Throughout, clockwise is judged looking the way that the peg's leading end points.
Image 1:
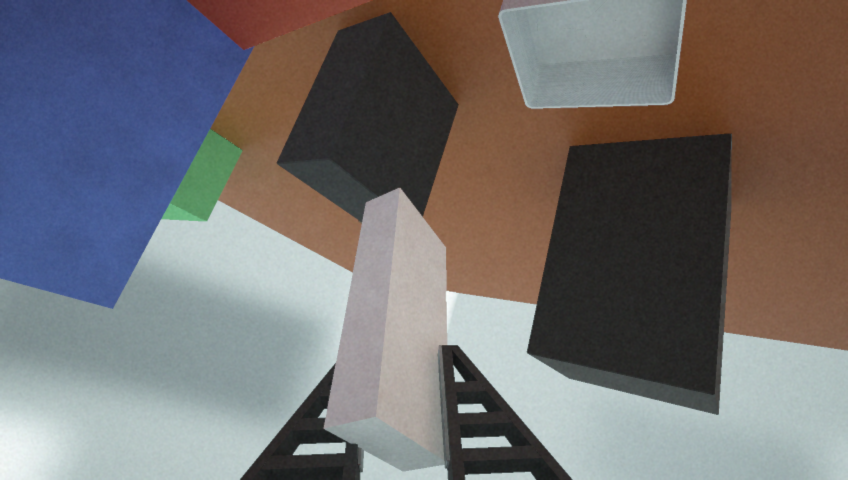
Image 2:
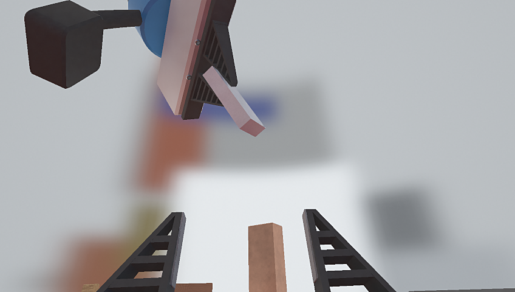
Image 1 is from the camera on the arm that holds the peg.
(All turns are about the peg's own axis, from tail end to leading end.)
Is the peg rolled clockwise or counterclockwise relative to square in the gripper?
counterclockwise
